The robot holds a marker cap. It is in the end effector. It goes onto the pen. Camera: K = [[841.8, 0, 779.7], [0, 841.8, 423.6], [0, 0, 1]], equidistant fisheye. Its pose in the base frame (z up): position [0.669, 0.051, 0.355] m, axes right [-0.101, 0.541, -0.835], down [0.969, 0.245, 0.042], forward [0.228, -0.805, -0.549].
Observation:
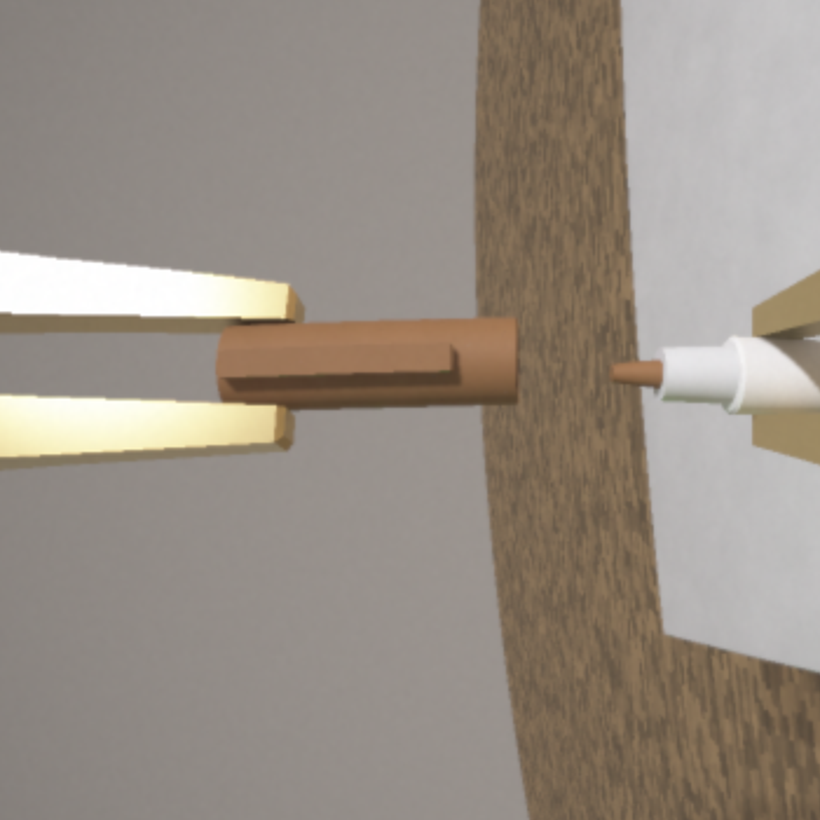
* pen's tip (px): (611, 373)
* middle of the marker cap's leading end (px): (518, 361)
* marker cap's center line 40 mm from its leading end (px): (277, 367)
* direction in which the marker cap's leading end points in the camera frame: [0.96, -0.03, 0.29]
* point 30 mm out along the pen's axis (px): (437, 371)
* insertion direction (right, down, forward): [0.91, 0.00, 0.40]
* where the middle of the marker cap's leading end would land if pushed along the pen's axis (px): (621, 362)

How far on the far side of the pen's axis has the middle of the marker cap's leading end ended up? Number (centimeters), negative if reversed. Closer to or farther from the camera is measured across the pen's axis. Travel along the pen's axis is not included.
-0.77

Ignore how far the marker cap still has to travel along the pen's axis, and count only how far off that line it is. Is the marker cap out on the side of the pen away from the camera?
No

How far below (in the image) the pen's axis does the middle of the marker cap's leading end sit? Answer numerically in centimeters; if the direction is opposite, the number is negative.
-0.18

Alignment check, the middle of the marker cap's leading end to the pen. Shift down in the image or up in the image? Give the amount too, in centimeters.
down, 0.18 cm

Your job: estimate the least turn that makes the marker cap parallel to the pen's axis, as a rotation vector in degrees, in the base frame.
[-7, -3, -1]

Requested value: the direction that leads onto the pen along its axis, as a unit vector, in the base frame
[0.00, 0.17, -0.99]

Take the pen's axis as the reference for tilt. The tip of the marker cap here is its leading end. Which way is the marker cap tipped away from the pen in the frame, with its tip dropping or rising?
rising

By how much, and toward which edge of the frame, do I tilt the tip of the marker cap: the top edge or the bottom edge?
2° toward the bottom edge

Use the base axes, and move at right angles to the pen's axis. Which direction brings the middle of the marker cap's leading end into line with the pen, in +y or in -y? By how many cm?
-y, 0.72 cm

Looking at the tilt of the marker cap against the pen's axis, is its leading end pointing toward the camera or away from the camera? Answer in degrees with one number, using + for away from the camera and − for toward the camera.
-7

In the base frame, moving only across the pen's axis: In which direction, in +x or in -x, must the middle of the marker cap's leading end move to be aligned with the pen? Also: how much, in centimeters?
+x, 0.32 cm
